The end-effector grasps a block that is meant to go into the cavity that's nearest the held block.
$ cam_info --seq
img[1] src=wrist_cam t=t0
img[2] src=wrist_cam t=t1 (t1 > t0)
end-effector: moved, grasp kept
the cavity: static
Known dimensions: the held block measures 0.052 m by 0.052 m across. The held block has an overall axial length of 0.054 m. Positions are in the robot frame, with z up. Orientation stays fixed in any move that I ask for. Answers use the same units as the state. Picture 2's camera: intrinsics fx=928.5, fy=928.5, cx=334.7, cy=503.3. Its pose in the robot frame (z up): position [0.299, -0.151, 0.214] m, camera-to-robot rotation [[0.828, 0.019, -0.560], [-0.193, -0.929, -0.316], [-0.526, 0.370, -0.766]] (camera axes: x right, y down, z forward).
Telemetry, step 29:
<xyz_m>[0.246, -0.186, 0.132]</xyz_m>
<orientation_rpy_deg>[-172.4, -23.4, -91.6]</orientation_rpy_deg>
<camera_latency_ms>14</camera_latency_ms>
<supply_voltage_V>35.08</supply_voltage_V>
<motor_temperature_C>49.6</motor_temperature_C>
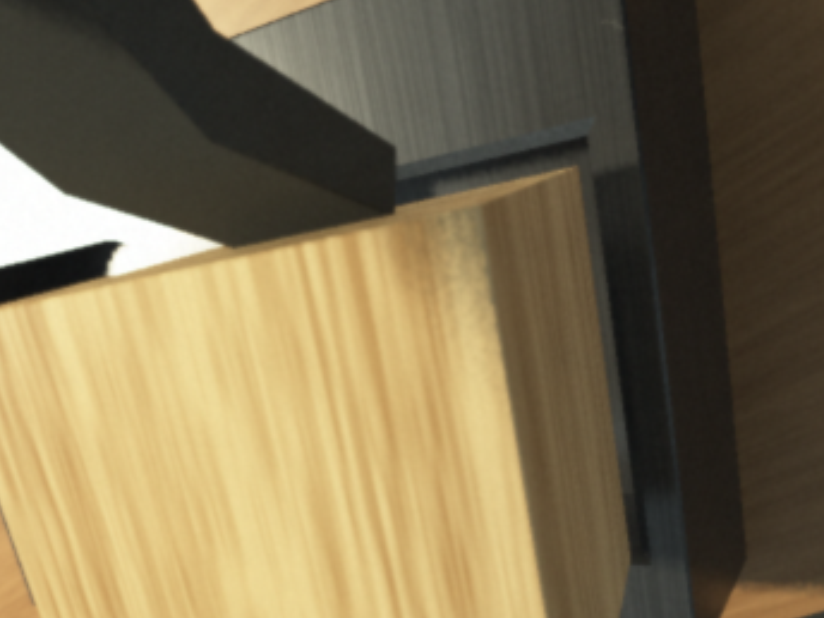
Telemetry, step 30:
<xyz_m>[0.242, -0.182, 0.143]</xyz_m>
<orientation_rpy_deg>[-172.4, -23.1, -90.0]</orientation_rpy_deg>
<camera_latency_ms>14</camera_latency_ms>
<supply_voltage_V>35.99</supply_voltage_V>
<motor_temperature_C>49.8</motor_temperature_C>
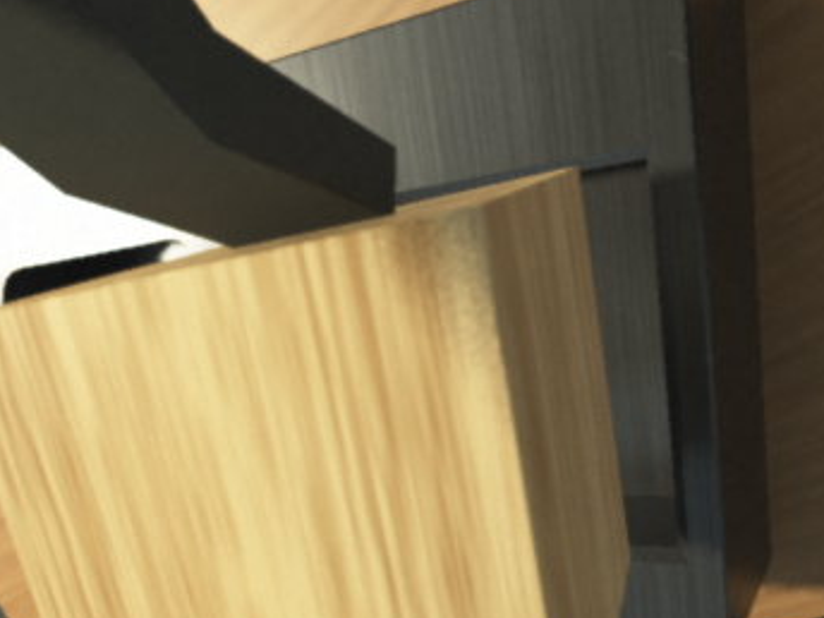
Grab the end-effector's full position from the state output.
[0.242, -0.182, 0.143]
